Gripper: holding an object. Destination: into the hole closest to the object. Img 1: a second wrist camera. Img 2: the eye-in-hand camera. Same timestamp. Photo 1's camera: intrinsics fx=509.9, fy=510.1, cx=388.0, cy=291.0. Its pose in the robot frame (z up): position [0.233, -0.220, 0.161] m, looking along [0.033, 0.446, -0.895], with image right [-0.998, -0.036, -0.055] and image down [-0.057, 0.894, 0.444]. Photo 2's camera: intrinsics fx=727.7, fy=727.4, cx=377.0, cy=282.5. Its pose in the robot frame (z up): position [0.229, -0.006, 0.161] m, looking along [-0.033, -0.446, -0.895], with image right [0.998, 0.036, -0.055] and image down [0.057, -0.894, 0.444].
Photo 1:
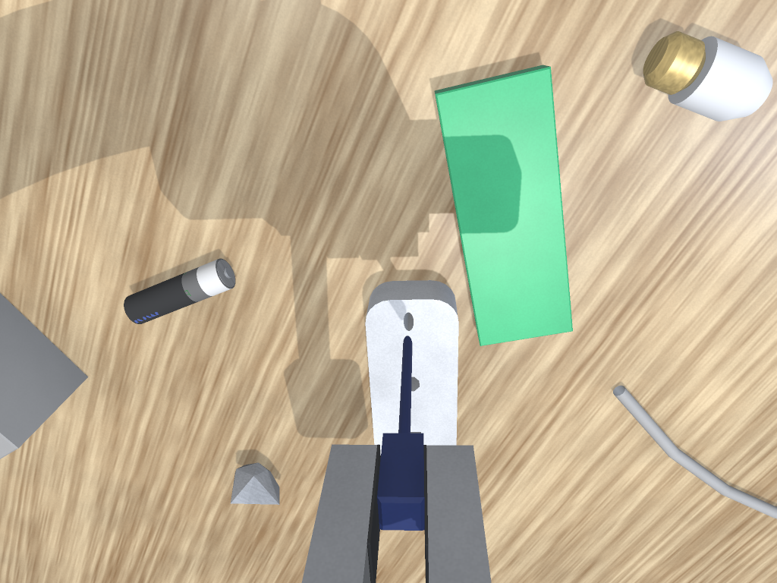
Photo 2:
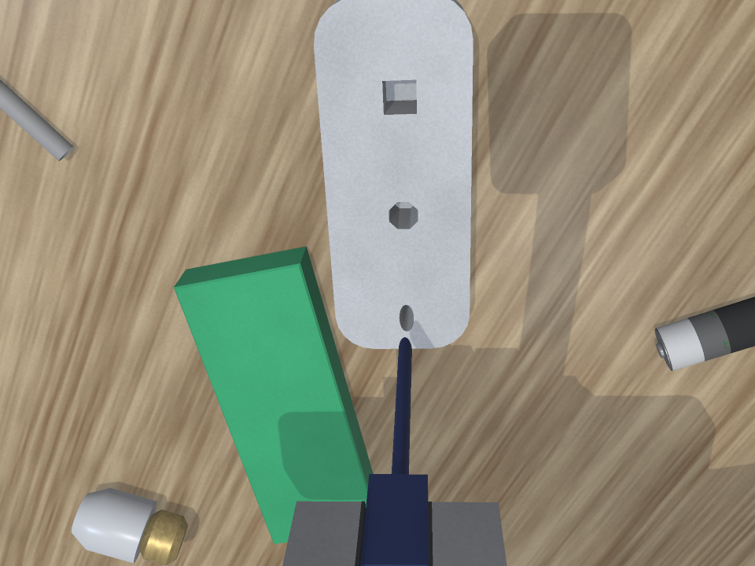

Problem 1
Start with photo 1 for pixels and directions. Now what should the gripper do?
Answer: It's lined up and straight, so guide it straight in.

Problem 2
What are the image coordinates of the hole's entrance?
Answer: x=408, y=321

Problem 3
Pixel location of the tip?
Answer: x=407, y=344

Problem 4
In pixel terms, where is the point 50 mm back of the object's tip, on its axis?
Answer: x=404, y=431

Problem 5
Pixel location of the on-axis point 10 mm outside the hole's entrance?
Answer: x=408, y=333

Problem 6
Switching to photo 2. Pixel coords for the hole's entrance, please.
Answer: x=406, y=318

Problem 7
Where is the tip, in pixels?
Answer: x=405, y=350

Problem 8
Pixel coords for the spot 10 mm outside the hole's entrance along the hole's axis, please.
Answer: x=405, y=335

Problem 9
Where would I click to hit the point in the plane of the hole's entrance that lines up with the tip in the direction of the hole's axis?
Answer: x=406, y=318

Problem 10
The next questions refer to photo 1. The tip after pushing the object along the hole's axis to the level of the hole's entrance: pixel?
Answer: x=408, y=321
